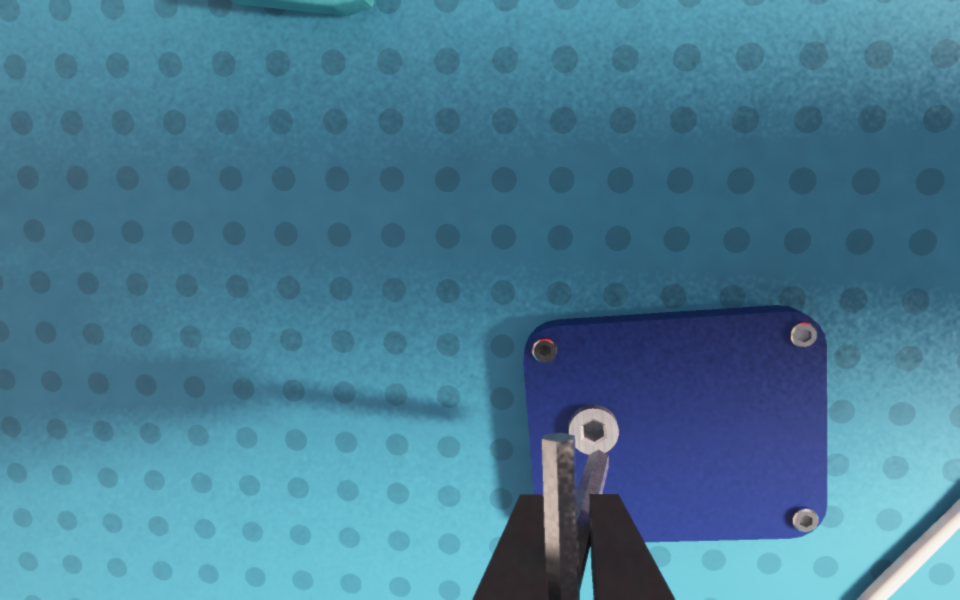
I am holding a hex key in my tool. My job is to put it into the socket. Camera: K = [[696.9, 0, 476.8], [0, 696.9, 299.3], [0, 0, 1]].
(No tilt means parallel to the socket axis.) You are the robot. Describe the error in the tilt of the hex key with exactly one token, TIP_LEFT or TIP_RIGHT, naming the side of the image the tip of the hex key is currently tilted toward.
TIP_RIGHT
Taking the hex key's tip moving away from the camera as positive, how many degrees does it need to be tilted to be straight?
-8°
